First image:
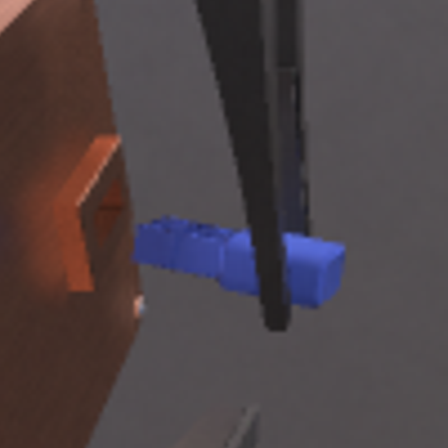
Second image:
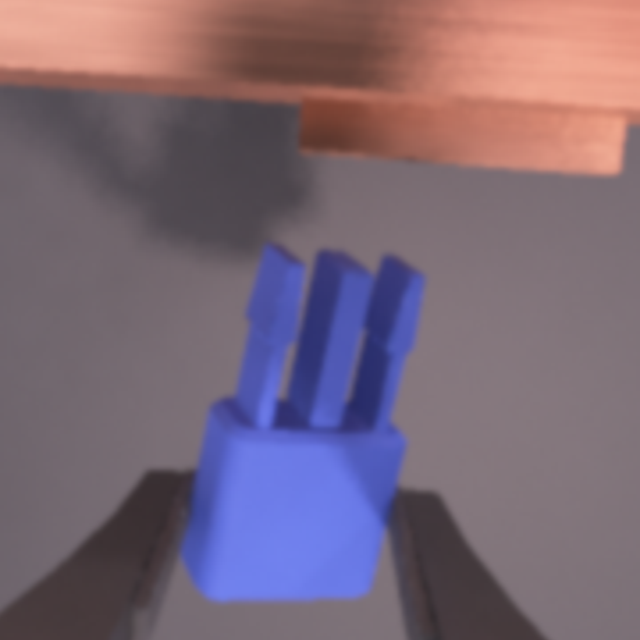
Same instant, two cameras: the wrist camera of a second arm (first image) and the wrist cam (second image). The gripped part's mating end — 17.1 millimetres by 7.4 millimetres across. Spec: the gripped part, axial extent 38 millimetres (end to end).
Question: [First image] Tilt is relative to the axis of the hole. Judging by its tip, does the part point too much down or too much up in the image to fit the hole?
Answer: up

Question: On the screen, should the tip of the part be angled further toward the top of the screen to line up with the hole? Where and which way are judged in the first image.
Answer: No

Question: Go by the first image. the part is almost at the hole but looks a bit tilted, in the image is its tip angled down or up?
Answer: its tip is angled up.

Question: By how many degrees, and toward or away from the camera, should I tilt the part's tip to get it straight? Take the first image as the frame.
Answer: 3 degrees, toward the camera.

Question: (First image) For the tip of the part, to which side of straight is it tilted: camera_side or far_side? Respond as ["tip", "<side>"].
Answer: ["tip", "far_side"]

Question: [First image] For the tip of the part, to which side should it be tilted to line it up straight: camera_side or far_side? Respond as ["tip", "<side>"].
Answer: ["tip", "camera_side"]

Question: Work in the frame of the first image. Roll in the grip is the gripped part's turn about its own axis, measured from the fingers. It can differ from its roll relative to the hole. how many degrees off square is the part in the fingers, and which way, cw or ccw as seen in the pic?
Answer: 23° cw

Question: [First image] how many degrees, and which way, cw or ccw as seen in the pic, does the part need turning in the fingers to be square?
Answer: 23° ccw

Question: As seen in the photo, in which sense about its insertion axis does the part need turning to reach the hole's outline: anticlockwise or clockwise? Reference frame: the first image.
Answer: anticlockwise

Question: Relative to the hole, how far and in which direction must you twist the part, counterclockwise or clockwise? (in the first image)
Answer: Twist it 24° counterclockwise.

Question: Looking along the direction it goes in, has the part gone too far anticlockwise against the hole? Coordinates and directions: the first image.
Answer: No

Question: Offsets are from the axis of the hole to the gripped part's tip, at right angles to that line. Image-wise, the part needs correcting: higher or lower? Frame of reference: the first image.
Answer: Higher

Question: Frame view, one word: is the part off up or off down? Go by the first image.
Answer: down

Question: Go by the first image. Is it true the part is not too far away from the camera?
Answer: Yes
